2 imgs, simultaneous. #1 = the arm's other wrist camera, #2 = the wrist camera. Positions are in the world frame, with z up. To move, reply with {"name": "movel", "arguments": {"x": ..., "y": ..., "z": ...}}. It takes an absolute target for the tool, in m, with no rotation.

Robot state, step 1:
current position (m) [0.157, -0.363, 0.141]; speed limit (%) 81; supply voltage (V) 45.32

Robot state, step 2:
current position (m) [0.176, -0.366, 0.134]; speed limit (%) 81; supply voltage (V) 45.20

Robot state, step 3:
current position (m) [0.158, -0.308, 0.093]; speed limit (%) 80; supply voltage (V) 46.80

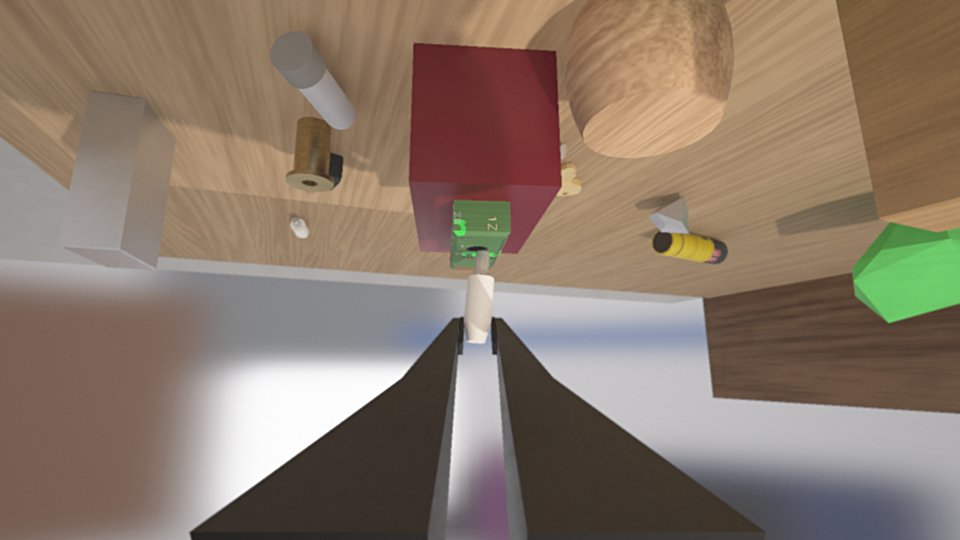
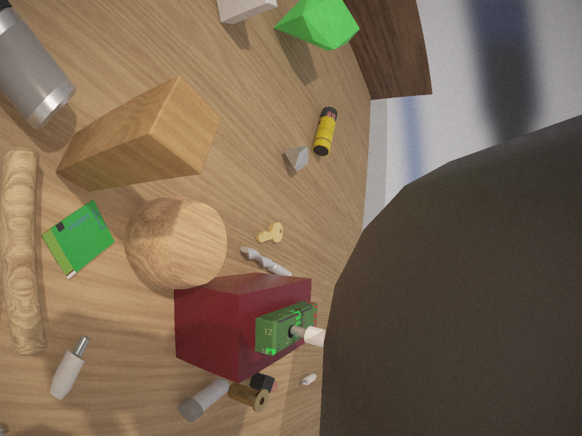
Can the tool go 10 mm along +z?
{"name": "movel", "arguments": {"x": 0.158, "y": -0.308, "z": 0.103}}
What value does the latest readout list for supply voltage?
46.80 V
